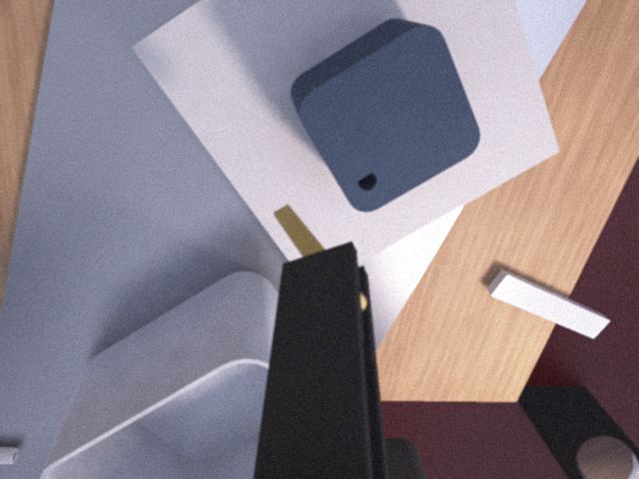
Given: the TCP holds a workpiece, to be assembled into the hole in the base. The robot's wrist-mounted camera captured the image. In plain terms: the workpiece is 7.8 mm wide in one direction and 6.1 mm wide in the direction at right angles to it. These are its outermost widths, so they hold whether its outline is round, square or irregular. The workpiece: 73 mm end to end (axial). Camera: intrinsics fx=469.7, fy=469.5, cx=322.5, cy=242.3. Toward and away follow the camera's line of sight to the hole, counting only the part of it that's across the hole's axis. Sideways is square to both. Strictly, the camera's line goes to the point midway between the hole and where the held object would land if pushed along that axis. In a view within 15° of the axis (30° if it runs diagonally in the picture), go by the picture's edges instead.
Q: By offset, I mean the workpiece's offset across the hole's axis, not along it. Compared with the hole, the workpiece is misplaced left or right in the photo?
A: Left
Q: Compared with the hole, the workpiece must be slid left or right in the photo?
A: Right
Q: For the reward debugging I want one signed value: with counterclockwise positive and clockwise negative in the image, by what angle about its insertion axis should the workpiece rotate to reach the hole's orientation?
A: 6°
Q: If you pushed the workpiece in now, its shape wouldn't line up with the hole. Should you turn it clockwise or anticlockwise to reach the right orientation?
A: Turn it anticlockwise.
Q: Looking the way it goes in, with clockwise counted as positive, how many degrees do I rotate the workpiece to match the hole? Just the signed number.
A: -6
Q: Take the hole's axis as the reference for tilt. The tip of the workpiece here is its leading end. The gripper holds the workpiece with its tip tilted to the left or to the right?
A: The tip is tilted to the left.
